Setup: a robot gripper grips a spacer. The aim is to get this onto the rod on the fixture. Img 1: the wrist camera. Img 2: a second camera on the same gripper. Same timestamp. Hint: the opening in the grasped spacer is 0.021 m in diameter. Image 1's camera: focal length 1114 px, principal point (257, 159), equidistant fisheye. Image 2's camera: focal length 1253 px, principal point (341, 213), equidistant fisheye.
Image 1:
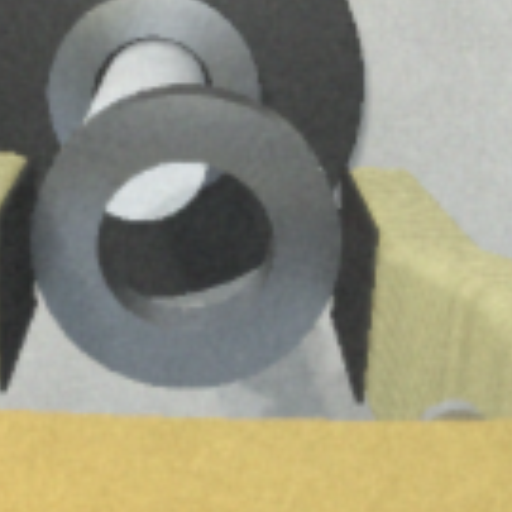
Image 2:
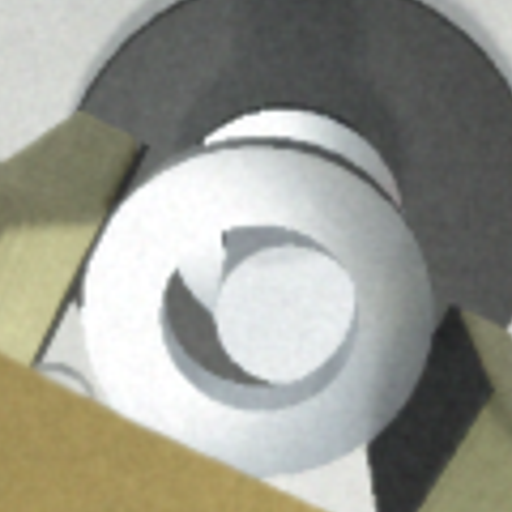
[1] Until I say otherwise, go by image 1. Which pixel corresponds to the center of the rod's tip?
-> (140, 157)
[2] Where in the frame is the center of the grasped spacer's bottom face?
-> (186, 229)
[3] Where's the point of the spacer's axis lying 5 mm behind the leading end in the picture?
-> (186, 242)
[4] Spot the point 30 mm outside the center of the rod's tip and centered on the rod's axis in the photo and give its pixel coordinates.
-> (127, 224)
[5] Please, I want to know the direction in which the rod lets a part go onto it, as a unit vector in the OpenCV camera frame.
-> [-0.05, -0.25, 0.97]
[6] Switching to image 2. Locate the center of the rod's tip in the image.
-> (288, 315)
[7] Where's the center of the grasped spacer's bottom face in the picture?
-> (259, 298)
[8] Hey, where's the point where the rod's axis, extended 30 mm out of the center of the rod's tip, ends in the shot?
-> (291, 412)
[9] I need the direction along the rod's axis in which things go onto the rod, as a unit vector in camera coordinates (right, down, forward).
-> [-0.05, -0.25, 0.97]
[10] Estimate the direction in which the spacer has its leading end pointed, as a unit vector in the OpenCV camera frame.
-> [-0.05, -0.25, 0.97]
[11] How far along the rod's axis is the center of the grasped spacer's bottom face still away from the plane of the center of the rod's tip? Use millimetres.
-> 15.6 mm
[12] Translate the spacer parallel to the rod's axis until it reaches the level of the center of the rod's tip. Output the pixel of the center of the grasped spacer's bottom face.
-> (260, 257)
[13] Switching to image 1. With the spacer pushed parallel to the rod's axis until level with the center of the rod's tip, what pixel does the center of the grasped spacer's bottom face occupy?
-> (187, 194)
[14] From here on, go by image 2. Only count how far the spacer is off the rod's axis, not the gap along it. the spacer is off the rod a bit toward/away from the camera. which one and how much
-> toward, 7.5 mm
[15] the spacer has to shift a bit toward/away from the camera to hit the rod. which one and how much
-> away, 7.5 mm
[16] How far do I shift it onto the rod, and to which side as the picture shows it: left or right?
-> 3.4 mm to the right
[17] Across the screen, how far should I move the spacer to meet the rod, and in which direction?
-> 3.4 mm to the right
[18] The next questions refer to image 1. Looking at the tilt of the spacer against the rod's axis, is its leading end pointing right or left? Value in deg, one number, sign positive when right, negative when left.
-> 0
